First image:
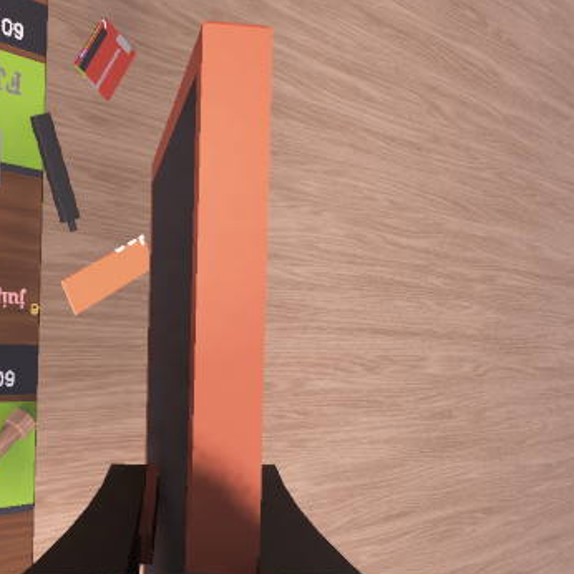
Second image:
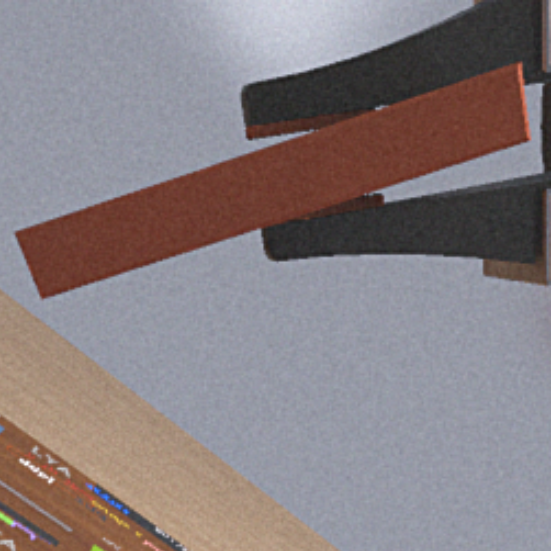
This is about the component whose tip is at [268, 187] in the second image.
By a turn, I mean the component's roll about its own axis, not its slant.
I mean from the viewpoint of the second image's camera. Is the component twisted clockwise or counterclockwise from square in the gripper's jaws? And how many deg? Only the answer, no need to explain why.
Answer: Counterclockwise, 8°

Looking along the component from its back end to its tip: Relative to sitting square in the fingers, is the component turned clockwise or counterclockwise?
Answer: Clockwise
